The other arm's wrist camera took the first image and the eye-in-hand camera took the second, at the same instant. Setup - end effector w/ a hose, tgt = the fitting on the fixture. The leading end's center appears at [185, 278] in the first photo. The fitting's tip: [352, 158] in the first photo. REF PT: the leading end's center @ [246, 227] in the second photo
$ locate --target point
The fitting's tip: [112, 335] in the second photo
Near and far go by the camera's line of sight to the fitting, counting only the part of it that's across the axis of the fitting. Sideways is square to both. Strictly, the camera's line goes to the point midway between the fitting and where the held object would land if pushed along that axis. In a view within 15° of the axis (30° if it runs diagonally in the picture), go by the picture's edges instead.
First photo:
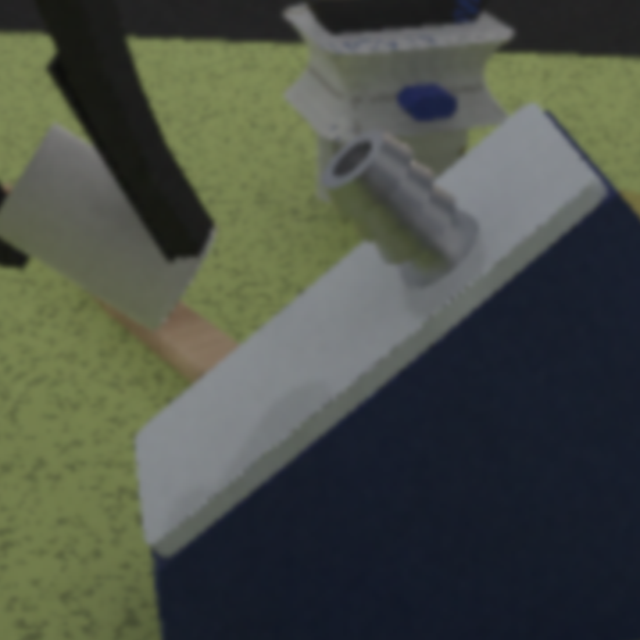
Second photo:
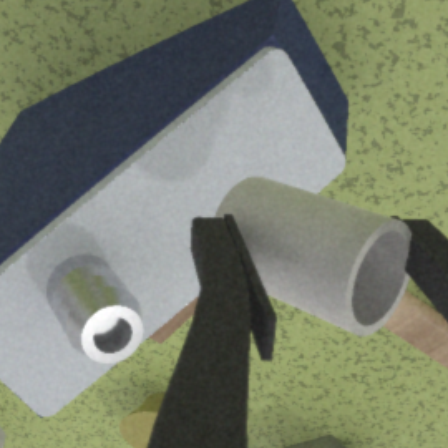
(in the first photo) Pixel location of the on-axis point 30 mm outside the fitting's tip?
[229, 27]

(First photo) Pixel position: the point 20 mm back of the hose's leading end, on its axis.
[79, 212]

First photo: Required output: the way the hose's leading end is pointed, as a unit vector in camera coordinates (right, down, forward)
[0.82, 0.54, 0.19]

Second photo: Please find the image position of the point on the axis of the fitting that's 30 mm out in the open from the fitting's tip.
[169, 419]

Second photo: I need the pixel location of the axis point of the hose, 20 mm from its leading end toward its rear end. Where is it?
[329, 258]

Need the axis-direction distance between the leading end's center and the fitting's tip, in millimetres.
3.8

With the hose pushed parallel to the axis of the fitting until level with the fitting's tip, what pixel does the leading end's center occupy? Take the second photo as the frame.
[237, 220]

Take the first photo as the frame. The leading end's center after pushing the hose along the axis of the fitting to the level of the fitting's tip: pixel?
[201, 293]

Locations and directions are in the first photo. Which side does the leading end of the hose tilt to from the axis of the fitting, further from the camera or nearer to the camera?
nearer

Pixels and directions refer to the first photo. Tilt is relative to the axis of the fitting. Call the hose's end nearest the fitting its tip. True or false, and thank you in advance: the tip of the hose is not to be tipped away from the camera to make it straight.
False

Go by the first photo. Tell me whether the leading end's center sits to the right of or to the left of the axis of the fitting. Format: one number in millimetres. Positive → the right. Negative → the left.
-32.7

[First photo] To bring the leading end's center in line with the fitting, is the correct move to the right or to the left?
right
